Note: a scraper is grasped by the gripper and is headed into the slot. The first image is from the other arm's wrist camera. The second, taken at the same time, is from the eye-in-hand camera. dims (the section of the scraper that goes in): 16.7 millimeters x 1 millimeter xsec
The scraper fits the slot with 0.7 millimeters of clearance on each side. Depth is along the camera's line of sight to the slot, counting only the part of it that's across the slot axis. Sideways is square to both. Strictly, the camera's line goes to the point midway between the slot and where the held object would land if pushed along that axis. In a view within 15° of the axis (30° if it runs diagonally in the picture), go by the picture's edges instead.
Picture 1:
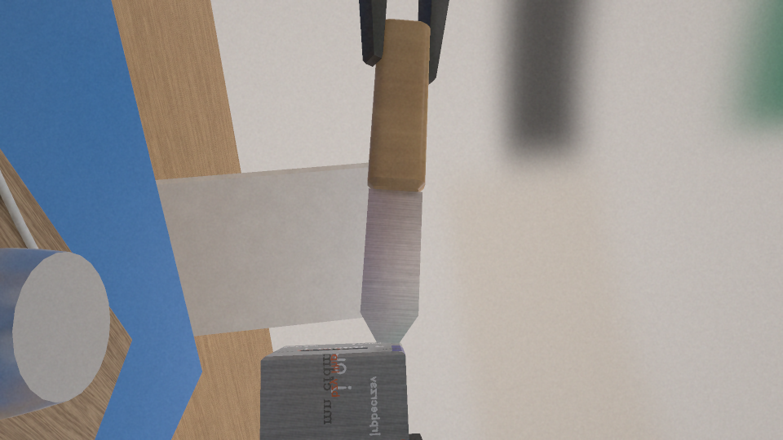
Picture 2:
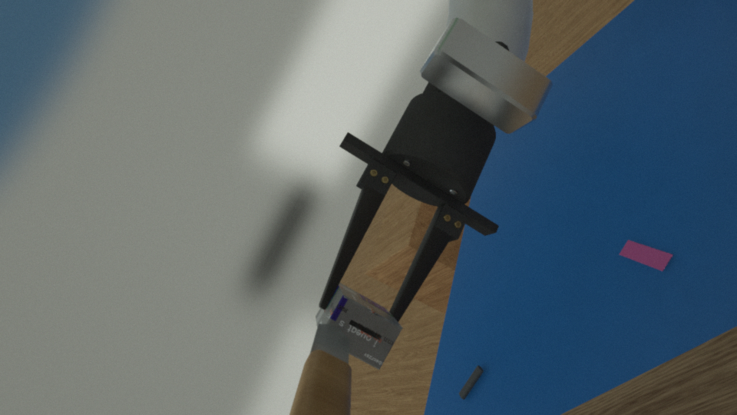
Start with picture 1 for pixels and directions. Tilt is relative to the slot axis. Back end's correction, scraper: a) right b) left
b
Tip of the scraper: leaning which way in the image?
Left
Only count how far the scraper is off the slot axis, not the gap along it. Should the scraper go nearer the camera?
Yes
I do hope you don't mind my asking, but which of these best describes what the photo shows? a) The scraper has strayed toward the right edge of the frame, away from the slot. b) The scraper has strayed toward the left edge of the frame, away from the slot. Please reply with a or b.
a
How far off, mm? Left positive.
-14.7 mm
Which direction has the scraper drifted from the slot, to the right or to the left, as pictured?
It has drifted to the right.
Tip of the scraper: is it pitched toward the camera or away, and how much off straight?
Toward, 6°
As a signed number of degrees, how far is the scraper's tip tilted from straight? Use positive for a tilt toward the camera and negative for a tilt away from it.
+6°
